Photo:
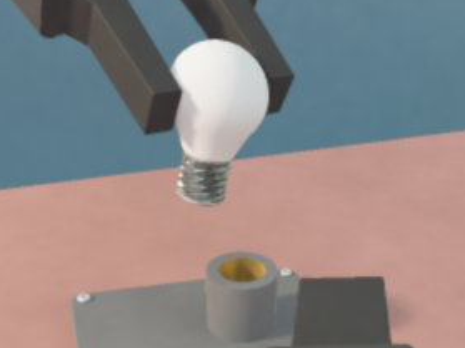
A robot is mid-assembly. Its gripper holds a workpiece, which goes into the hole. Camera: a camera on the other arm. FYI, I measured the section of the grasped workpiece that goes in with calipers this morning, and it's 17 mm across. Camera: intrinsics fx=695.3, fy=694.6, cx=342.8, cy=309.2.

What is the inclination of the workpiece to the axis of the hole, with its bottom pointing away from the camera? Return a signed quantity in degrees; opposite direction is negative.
-0.9

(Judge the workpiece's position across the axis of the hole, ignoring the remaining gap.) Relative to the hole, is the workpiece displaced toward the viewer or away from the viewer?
Toward the viewer

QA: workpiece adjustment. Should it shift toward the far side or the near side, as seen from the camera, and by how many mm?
Far side, 5.5 mm

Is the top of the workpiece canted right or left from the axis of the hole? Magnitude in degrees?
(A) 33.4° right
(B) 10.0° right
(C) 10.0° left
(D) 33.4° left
B

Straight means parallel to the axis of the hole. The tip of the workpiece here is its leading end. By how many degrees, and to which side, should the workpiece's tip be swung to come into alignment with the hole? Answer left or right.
10.0 degrees, right

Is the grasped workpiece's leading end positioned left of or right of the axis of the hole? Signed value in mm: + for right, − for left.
-14.8

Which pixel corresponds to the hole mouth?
[242, 269]

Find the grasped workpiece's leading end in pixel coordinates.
[200, 196]

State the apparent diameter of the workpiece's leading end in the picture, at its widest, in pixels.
45

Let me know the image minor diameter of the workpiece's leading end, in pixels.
18

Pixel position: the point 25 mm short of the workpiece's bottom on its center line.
[212, 128]

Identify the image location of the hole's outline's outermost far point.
[241, 257]

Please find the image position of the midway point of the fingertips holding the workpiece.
[222, 104]

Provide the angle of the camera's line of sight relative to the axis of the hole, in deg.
58.2

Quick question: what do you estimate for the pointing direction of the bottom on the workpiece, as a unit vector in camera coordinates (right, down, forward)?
[-0.26, 0.82, 0.52]

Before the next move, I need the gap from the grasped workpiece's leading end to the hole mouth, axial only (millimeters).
33.8

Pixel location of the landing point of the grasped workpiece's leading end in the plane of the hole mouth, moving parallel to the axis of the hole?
[203, 277]
